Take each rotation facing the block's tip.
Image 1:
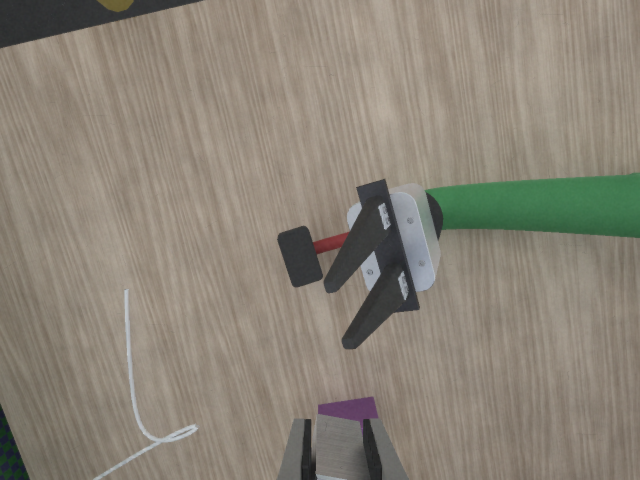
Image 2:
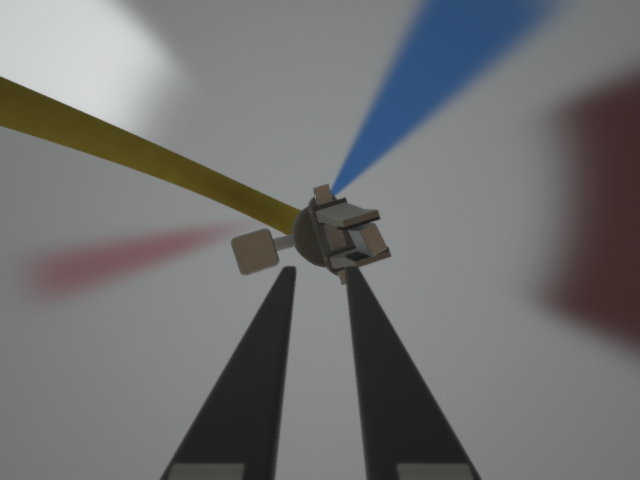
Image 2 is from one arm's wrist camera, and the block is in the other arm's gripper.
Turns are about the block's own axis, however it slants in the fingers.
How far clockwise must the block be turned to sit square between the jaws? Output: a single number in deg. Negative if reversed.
+10

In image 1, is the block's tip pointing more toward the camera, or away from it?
away

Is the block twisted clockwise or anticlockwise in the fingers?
anticlockwise
